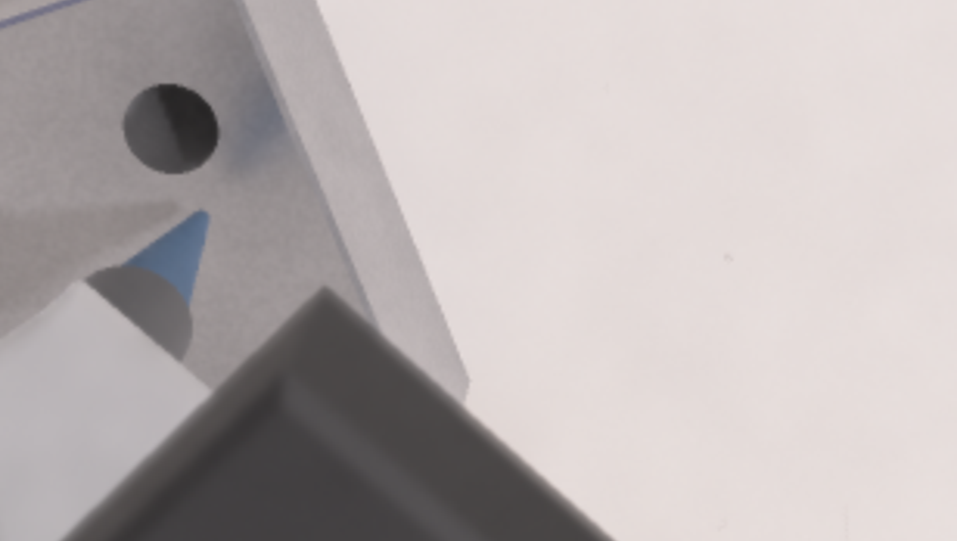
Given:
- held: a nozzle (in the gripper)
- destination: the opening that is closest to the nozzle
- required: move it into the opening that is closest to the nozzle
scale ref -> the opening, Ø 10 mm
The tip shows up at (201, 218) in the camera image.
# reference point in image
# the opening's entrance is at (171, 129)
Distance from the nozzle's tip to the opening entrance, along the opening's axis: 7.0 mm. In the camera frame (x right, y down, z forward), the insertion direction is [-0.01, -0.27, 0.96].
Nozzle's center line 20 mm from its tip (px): (146, 298)
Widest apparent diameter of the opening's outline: 97 px
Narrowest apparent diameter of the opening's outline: 88 px
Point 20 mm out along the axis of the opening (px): (115, 197)
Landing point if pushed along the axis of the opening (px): (217, 194)
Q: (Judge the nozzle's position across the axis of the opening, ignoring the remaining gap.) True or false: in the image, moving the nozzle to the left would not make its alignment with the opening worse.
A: True
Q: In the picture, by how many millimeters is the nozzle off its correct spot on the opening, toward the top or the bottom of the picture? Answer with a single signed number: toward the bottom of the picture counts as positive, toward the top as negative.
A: +7 mm
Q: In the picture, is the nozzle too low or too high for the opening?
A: It's too low in the picture.
